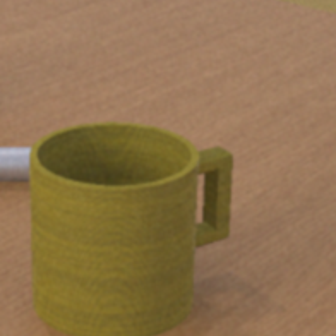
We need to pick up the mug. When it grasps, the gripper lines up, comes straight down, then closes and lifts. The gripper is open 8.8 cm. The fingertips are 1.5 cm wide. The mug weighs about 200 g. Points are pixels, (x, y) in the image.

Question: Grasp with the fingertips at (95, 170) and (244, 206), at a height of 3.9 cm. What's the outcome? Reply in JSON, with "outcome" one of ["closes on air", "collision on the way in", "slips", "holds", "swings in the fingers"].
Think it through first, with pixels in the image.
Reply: Way in: clear.
The fingers overlap it by 3.0 cm from their tips.
Width at the pads: 1.3 cm
Once gripped, the pads press on it head-on.
Weight: about 200 g
Center of mass: (123, 237), 5.7 cm horizontally from the middle of where it's gripped
The pads can hold that.
Answer: {"outcome": "holds"}
